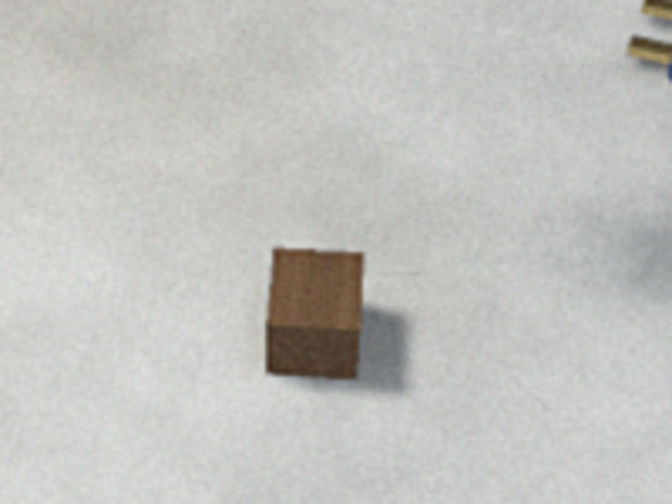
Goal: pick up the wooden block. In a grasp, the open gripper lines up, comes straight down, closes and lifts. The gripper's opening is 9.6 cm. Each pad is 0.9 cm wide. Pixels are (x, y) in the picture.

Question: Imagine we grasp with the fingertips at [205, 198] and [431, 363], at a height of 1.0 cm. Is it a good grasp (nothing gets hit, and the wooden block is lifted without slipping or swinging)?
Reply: No.
